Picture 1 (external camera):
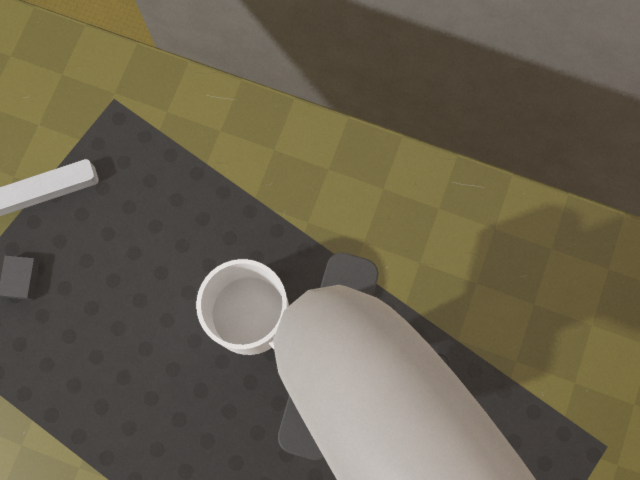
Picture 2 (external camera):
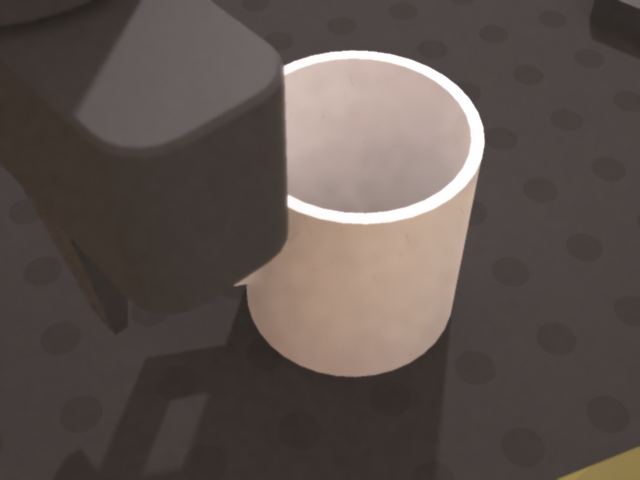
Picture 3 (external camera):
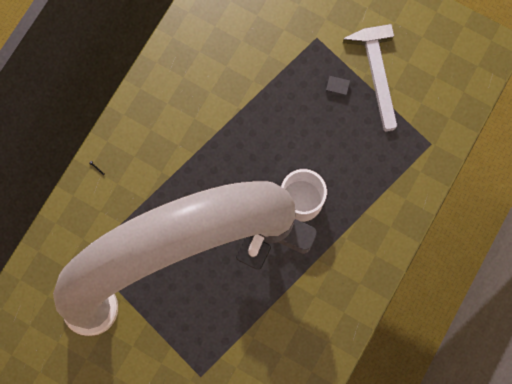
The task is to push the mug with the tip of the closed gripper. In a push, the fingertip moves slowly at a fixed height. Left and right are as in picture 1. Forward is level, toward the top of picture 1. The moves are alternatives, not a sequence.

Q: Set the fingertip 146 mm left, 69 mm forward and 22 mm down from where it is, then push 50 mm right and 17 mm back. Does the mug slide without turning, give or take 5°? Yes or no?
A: Yes

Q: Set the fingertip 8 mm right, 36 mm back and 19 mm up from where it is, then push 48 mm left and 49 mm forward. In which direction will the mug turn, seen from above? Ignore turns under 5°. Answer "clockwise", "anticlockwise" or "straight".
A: straight

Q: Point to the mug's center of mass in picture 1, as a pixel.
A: (251, 315)

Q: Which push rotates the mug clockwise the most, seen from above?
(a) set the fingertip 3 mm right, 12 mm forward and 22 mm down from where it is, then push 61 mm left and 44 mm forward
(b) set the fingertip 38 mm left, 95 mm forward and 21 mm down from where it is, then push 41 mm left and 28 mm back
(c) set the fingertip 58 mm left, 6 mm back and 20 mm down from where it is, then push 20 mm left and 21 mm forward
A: (c)
